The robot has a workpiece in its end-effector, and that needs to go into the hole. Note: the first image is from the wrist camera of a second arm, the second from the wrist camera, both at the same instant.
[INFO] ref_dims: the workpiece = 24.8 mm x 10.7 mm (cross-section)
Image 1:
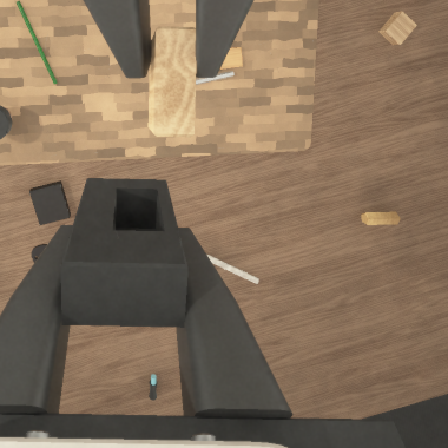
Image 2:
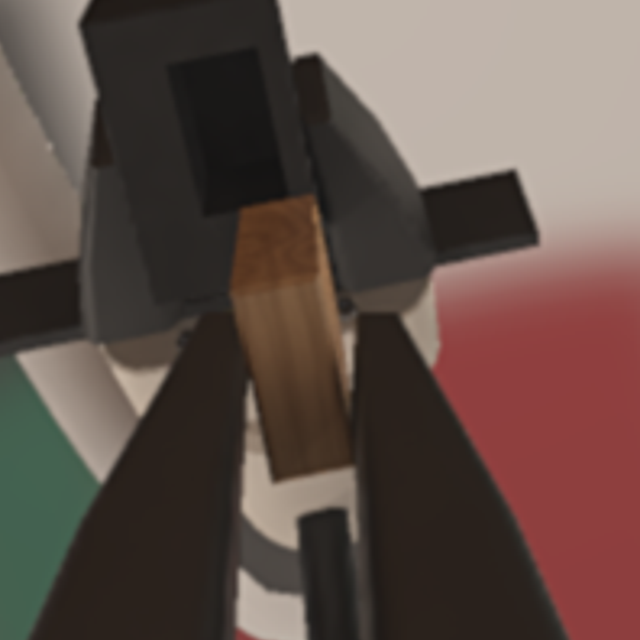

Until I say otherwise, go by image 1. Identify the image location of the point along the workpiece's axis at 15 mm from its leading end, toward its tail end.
(169, 82)
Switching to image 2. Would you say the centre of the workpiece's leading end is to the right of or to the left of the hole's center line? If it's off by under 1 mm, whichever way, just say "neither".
Right
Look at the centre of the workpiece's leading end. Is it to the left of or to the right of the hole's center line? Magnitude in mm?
Right, 9.9 mm
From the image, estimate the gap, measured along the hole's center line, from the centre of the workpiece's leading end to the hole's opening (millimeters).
29.9 mm
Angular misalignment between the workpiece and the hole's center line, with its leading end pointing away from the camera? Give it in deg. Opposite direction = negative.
10.9
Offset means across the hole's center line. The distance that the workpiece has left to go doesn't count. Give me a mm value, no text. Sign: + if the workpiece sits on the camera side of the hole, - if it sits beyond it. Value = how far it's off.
-9.2
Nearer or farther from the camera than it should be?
farther
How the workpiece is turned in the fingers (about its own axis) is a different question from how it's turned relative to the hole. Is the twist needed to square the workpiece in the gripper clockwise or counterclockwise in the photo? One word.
clockwise
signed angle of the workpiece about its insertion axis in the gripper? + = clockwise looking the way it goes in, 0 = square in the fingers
-11.3°
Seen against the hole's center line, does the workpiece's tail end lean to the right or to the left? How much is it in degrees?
Left, 2.1 degrees
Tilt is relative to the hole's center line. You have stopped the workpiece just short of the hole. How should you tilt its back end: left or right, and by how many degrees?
Right, 2.1°
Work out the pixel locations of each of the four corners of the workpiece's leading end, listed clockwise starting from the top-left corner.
(248, 211), (309, 198), (339, 347), (279, 360)
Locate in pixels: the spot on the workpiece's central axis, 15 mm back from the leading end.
(294, 327)
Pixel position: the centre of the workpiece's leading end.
(294, 280)
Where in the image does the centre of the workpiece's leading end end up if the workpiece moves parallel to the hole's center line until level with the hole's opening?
(286, 180)
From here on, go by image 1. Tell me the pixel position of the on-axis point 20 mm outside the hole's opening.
(139, 152)
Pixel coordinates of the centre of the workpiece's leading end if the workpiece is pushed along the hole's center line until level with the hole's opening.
(163, 224)
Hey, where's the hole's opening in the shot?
(137, 207)
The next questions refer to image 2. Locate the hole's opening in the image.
(229, 134)
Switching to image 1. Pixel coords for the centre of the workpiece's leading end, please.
(168, 133)
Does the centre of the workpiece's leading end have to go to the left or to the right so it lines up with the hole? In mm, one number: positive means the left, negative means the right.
8.9
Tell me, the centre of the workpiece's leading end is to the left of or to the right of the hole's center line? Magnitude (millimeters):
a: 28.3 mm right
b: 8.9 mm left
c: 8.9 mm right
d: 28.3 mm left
c
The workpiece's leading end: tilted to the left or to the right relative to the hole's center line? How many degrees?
Right, 0.9 degrees
